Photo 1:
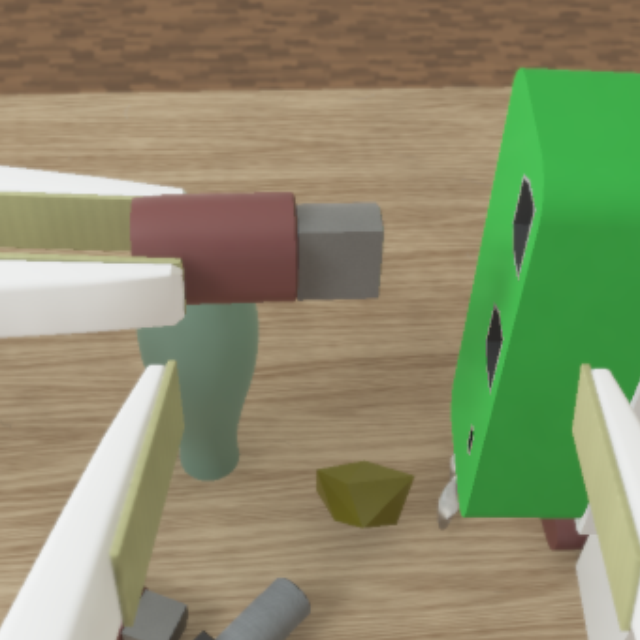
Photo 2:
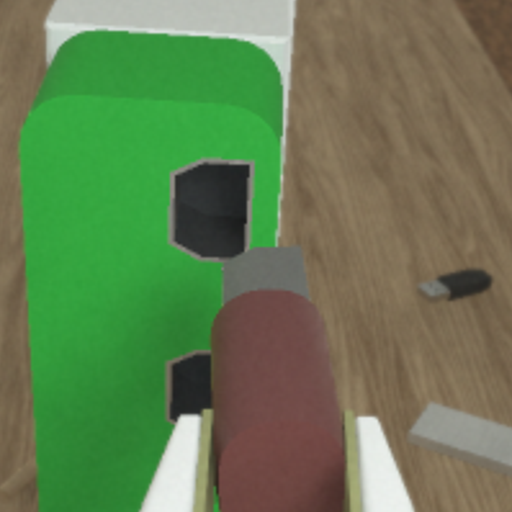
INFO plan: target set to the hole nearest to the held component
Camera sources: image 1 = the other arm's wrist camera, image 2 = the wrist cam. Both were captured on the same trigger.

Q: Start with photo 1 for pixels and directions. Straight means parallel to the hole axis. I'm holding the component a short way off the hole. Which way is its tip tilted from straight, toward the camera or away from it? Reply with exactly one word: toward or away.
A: away
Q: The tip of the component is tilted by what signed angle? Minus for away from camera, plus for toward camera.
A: -3°
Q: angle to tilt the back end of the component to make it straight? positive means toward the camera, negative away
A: -3°
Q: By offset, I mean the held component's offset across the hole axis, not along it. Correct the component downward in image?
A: No
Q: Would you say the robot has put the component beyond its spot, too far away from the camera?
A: No
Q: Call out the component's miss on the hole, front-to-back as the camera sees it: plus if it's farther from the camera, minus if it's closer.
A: -8.0 mm
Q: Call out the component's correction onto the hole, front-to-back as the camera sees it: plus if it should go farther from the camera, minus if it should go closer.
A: +8.0 mm
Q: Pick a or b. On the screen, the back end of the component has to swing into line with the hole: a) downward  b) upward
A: b
